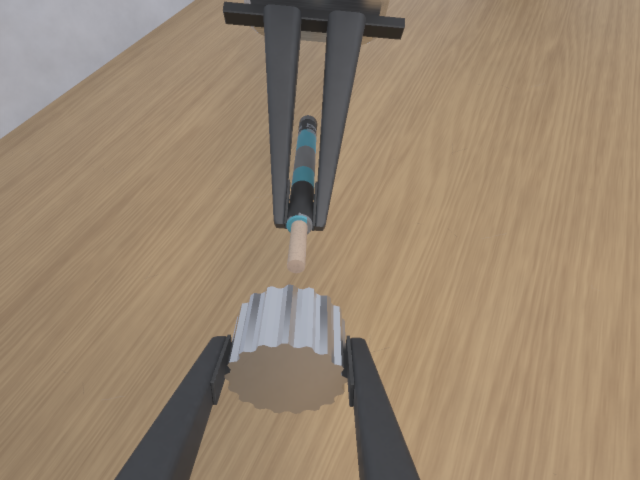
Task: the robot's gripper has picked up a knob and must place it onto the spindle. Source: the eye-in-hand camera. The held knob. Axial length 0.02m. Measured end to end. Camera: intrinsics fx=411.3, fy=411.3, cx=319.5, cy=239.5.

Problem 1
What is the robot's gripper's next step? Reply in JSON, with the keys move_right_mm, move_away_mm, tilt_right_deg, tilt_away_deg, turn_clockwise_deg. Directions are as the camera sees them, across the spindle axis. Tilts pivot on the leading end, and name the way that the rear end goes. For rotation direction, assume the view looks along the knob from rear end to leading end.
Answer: {"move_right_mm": 0.0, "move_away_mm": 0.0, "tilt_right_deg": 0, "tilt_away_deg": 0, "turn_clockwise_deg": 0}
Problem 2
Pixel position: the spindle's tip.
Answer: (296, 266)
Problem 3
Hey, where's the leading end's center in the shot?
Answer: (291, 323)
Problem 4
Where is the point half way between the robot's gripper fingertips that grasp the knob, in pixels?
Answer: (289, 345)
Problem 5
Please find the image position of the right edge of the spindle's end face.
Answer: (305, 267)
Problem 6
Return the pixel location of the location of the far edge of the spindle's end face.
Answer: (295, 273)
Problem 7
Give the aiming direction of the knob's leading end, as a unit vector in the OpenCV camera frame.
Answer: [0.01, -0.62, 0.79]
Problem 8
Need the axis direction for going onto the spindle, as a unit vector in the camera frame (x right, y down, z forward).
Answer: [0.01, -0.62, 0.79]
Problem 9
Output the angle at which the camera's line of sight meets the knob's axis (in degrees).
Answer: 50
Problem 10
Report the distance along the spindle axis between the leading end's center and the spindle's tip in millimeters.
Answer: 25.8 mm
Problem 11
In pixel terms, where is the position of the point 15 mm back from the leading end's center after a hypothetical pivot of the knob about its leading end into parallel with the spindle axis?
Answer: (287, 365)
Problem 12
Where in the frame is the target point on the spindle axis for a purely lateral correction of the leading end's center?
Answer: (291, 323)
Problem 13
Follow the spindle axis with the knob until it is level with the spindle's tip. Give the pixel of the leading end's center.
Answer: (296, 266)
